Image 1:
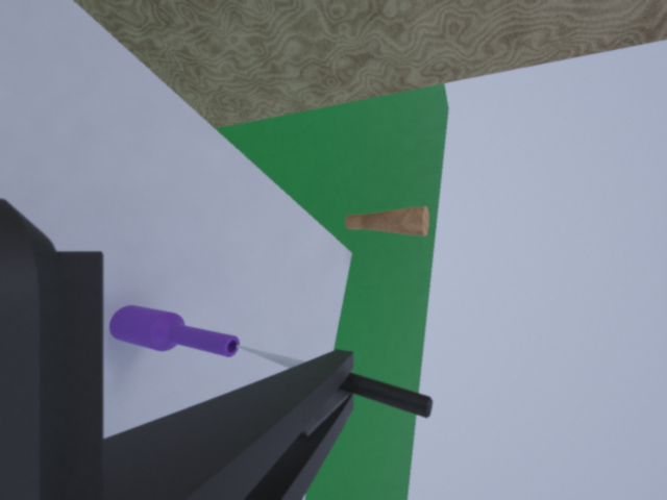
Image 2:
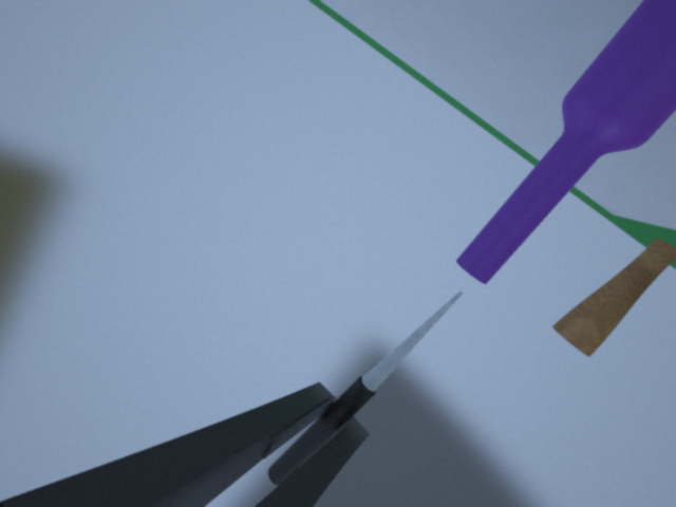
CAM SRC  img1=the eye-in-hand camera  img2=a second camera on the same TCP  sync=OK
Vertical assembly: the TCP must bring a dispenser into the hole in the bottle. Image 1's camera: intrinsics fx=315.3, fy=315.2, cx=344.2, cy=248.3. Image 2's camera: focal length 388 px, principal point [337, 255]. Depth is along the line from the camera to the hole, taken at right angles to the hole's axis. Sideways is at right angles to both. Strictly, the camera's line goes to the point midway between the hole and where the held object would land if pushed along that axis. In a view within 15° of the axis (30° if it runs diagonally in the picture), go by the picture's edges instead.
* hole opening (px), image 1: [232, 346]
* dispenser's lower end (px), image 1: [237, 345]
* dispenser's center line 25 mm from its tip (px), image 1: [275, 358]
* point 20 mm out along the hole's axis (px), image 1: [261, 353]
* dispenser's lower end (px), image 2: [461, 292]
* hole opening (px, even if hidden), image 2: [470, 272]
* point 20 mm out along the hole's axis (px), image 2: [428, 320]
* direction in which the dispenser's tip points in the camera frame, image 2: [0.61, -0.73, -0.30]
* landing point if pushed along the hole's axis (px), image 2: [474, 277]
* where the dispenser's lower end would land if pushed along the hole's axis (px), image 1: [228, 344]
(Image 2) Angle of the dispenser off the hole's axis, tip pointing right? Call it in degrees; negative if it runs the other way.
4
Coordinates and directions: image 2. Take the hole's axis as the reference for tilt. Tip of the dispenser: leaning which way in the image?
Right
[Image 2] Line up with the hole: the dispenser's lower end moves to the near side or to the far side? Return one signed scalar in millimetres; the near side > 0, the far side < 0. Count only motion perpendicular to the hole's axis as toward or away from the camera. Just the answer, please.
-3
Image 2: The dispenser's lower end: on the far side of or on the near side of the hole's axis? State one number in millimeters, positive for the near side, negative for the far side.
3
